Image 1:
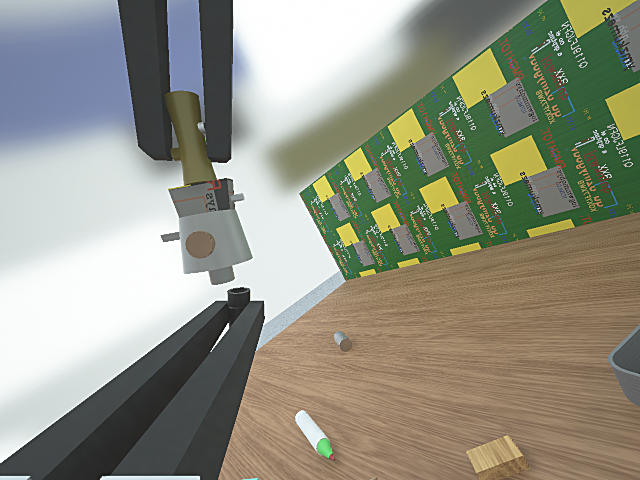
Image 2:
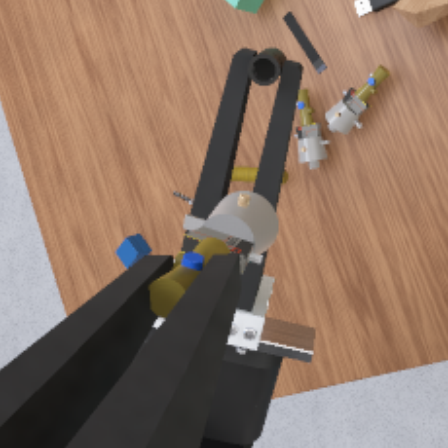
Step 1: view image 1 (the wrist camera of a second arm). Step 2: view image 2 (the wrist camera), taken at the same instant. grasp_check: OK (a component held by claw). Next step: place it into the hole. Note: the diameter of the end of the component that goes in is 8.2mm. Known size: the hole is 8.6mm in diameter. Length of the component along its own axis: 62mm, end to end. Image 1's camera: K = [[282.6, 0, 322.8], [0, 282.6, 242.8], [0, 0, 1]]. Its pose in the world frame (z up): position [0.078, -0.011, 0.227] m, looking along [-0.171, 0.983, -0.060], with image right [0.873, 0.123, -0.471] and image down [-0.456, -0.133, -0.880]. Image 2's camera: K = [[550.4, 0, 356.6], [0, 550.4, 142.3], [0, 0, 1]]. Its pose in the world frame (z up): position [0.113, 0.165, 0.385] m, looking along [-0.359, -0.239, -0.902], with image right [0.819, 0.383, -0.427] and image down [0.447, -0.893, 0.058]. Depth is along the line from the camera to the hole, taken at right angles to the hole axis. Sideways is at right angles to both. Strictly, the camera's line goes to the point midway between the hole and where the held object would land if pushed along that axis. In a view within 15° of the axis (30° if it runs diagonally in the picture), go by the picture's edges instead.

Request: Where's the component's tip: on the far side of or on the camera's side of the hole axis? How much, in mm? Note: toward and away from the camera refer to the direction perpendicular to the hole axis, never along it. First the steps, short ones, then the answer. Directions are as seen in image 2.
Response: Image 2: leading end at (252, 217), hole at (263, 70)
Image 1: leading end at (223, 281), hole at (238, 290)
Let g be the gap along the axis, d the offset away from image 2's camera, and s the offset to the right in image 2
s ≈ 23.8 mm
In image 2 it looks 38.4 mm out along the axis: 0.2 g + 0.94 d - 0.28 s = 38.4
In image 1 it looks 3.4 mm out along the axis: 0.96 g - 0.23 d - 0.16 s = 3.4
Solving: g = 18.1 mm, d = 44.1 mm
Answer: Far side, 44.1 mm

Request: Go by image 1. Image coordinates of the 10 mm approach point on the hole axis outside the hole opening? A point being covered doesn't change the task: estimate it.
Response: (238, 271)

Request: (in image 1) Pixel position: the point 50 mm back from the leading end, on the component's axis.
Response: (190, 135)

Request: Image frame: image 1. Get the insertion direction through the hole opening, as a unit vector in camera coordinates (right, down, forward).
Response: [0.00, 0.99, 0.13]

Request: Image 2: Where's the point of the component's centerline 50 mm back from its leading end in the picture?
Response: (188, 277)

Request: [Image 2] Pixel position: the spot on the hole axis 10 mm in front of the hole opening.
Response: (259, 73)

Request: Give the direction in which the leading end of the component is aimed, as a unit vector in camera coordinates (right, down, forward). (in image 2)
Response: [0.15, -0.19, 0.97]

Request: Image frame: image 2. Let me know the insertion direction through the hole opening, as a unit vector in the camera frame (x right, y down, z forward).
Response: [-0.01, -0.26, 0.96]

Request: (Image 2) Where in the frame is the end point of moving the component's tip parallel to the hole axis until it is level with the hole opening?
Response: (260, 198)

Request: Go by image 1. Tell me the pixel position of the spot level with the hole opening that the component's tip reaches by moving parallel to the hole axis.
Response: (225, 331)

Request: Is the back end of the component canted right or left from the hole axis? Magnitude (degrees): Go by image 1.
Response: Left, 9 degrees

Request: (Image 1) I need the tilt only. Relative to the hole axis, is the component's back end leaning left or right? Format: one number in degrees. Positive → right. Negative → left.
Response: -9
